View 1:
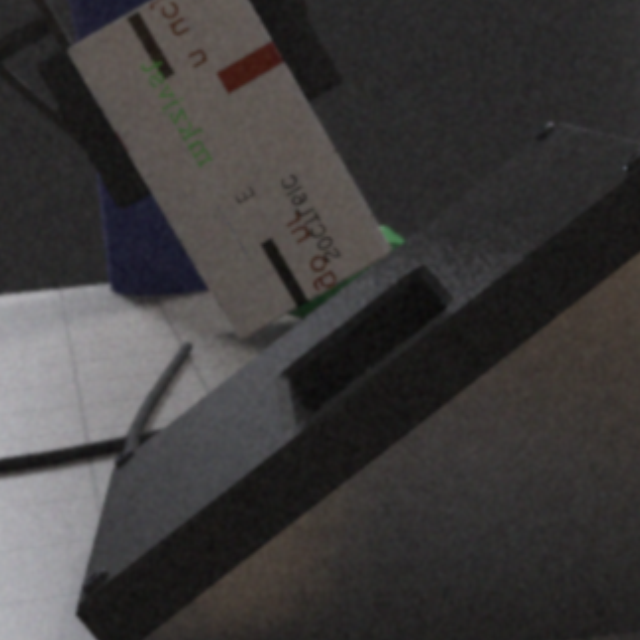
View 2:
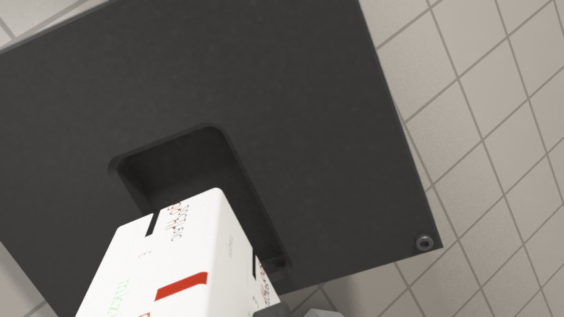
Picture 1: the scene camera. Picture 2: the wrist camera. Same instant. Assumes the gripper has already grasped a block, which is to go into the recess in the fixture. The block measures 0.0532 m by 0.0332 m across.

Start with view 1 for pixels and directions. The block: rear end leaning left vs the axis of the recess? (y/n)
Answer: no

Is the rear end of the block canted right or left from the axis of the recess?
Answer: right

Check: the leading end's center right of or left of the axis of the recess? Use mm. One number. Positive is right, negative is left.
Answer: 0

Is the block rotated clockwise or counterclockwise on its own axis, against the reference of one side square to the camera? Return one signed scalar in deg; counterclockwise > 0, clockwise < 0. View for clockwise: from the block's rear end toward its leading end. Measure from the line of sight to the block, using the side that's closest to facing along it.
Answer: -2

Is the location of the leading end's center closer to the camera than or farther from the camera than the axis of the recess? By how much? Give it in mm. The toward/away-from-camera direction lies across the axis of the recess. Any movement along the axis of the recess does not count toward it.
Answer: 10 mm closer

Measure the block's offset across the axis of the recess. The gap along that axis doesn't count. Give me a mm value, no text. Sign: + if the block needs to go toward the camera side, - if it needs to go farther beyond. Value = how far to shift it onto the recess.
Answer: -10
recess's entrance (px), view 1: (358,341)
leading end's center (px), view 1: (311,278)
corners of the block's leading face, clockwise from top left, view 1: (241,301), (370,225), (391,252), (242,340)
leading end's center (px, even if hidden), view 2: (208,277)
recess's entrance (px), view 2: (203,220)
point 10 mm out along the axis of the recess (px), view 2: (196,238)
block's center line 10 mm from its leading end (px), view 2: (205,298)
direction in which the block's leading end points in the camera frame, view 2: [-0.07, -0.38, 0.92]
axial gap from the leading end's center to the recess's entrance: 18 mm
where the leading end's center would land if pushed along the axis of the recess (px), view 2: (218,243)
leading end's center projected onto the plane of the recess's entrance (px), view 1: (365,347)
